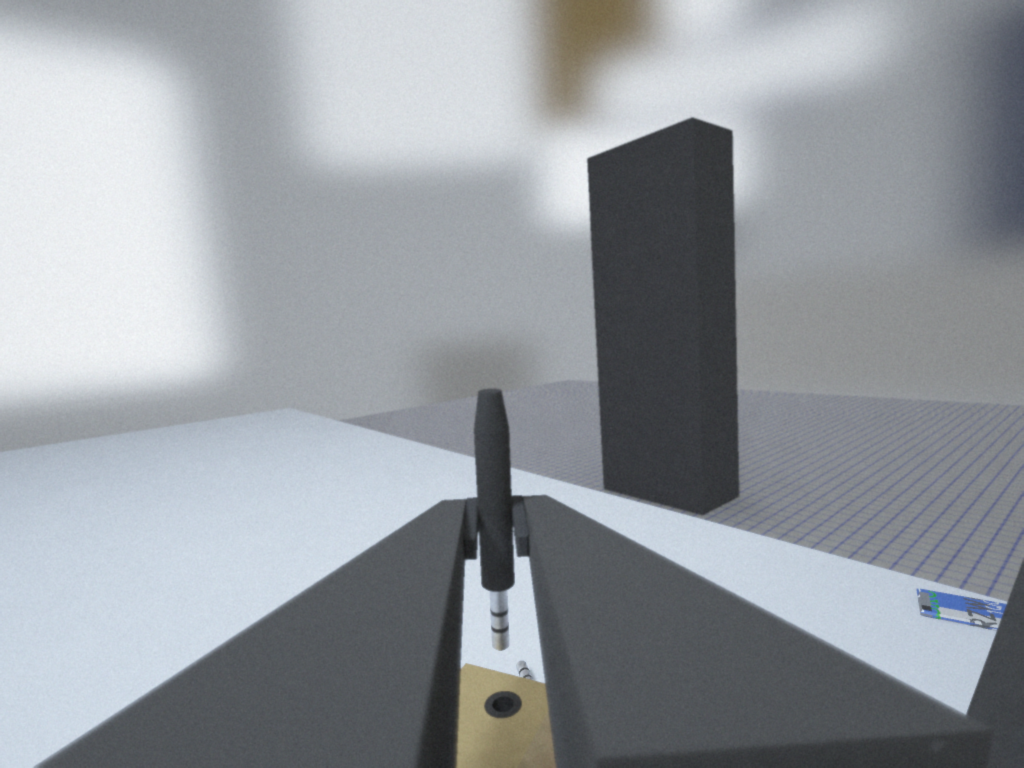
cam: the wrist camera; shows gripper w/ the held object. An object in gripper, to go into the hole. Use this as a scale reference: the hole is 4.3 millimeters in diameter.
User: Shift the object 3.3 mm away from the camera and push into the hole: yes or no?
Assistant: No. That move goes the wrong way. Tilt the object's tail end 4° away from the camera, pivoting on its tip. Shift the object 3.3 mm toward the camera. Then guide it straight in.
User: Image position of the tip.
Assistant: (500, 646)
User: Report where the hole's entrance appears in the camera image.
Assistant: (503, 704)
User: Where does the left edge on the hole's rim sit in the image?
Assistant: (492, 705)
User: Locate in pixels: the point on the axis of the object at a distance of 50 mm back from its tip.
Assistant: (490, 399)
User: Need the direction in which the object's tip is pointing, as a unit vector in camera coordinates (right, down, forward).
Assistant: [0.03, 0.98, 0.19]
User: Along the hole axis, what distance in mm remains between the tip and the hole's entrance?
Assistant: 9.8 mm
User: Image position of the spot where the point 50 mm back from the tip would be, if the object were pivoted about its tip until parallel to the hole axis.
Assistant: (480, 397)
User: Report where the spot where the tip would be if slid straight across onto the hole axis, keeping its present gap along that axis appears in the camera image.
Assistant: (499, 657)
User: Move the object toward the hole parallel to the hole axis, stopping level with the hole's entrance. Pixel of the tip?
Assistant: (504, 692)
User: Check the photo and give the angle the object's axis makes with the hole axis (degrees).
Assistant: 4°
